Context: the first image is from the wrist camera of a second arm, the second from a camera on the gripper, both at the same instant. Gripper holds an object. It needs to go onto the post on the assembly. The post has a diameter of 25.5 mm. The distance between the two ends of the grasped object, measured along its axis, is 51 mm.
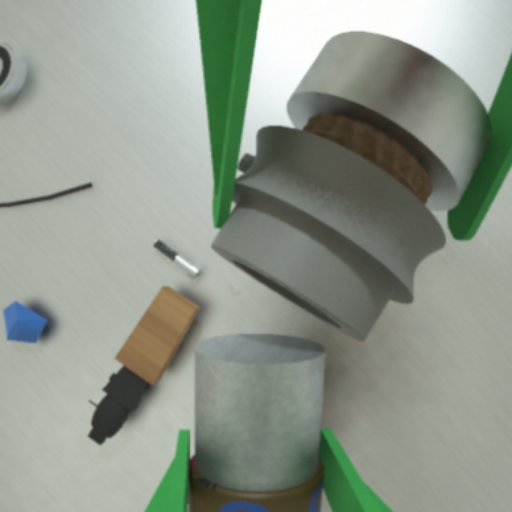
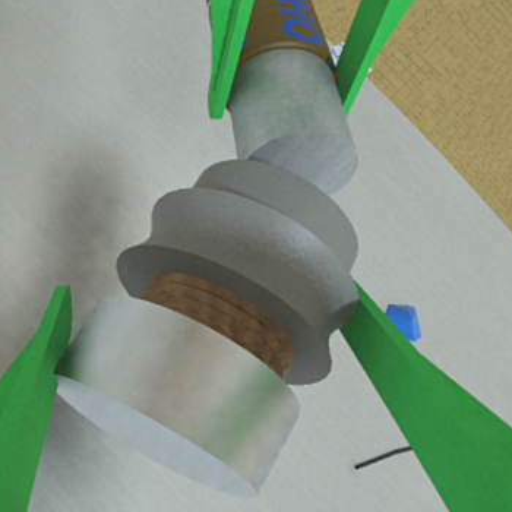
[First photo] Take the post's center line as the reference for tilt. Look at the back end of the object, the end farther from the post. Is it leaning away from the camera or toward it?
Away
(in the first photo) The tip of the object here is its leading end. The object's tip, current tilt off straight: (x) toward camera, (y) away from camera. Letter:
x
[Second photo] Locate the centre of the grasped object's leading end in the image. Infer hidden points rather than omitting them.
[275, 222]
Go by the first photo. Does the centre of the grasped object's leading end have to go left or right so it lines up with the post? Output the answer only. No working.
Left
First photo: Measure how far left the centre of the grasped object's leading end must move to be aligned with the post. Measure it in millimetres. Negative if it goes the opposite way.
5.1
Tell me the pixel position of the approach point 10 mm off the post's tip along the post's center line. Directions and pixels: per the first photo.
[260, 296]
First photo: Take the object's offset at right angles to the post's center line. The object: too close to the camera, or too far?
Too far
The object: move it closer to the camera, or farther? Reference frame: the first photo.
Closer
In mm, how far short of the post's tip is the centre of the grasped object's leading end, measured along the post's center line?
9.7 mm
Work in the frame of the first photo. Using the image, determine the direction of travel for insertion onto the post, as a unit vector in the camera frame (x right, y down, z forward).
[0.00, 0.98, 0.18]
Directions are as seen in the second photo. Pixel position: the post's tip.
[300, 171]
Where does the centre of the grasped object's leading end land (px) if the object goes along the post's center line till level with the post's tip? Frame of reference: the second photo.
[268, 184]
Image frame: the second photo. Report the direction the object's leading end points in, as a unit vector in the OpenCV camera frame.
[0.50, -0.70, 0.52]
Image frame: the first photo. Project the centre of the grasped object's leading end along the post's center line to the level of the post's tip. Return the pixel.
[285, 341]
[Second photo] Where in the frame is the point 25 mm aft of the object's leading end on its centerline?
[219, 322]
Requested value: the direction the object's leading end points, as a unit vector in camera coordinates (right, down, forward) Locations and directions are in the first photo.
[-0.53, 0.85, 0.05]
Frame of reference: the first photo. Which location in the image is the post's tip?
[259, 347]
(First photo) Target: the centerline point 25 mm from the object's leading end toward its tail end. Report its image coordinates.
[349, 191]
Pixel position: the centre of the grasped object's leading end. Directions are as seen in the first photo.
[286, 294]
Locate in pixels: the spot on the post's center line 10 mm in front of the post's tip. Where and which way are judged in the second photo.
[308, 210]
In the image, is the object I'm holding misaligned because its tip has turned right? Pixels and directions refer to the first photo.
No
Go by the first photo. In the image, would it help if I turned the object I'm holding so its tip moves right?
Yes
